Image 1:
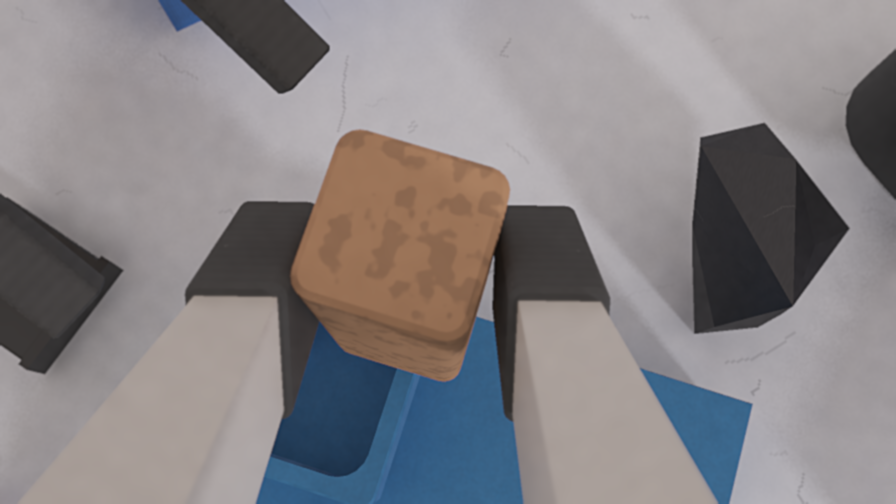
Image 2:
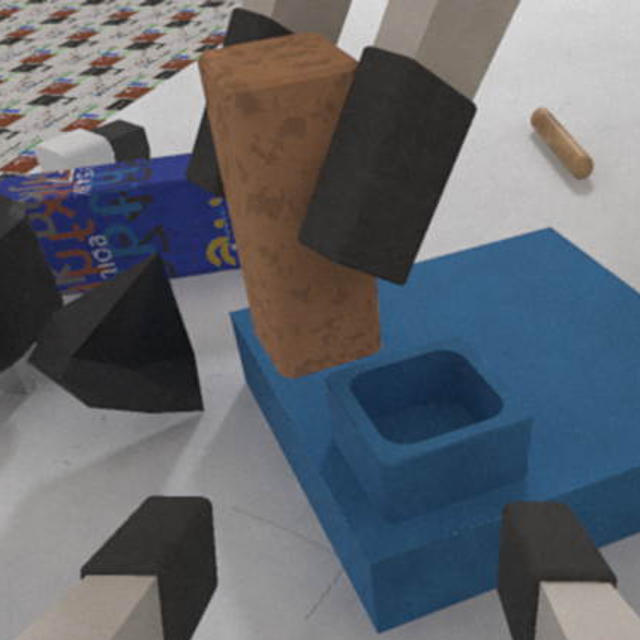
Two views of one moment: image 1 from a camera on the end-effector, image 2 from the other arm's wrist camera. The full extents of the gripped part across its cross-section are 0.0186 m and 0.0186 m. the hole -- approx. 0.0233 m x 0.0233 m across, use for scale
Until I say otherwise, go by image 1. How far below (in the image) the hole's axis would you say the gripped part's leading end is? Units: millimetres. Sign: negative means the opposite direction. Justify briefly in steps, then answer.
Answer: Tip at (413, 307), hole at (311, 387)
Gap along the axis ≈ 8.9 mm
Pushed straight in, it lands at (414, 316)
Its miss has a component of 70.6 px toward the top of the picture
Scale that way ≈ 6.44 px/mm
Offset = 70.6 / 6.44 = 11.0 mm
Answer: -11.0
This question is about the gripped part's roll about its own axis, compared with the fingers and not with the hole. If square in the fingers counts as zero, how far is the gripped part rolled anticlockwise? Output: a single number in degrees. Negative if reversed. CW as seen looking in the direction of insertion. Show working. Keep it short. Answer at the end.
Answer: Across its tip, its midline runs from (358, 290) to (468, 324)
Square in the fingers, that would run from (355, 306) to (471, 307)
So it's rolled about 16° clockwise
Answer: -16
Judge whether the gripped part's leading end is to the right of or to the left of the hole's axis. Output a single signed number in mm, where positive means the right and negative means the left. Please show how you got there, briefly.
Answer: Tip at (413, 307), hole at (311, 387)
Gap along the axis ≈ 8.9 mm
Pushed straight in, it lands at (414, 316)
Its miss has a component of 102.0 px to the right
Scale that way ≈ 6.45 px/mm
Offset = 102.0 / 6.45 = 15.8 mm
Answer: 15.8
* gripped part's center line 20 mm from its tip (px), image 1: (409, 279)
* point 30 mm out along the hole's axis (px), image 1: (277, 365)
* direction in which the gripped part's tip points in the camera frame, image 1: [-0.01, 0.23, 0.97]
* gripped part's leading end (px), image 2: (317, 341)
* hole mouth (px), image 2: (424, 394)
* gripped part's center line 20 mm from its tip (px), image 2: (301, 231)
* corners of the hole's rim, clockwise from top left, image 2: (341, 378), (453, 344), (513, 411), (391, 451)
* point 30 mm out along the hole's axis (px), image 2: (420, 231)
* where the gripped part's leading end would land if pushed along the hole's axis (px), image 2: (323, 383)
